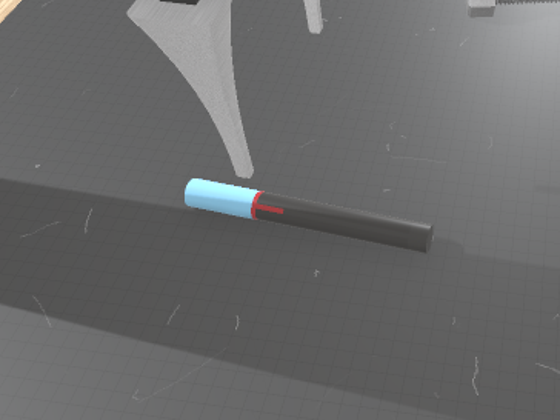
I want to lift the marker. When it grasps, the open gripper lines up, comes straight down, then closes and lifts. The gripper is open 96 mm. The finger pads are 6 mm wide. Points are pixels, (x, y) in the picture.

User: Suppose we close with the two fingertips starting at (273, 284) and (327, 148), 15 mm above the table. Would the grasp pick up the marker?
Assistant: No.
